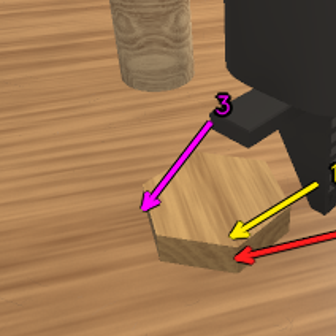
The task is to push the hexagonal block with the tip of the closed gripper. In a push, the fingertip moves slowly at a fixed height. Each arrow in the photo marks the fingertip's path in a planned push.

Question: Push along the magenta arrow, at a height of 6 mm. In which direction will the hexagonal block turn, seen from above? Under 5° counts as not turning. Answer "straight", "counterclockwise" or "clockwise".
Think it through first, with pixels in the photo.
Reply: The push goes from [209, 123] to [144, 207].
In the photo, it goes mostly down.
The center of mass is at [215, 208].
The push's line passes left of the center of mass.
Pushing down, left of the center of mass, turns it counterclockwise.
Answer: counterclockwise
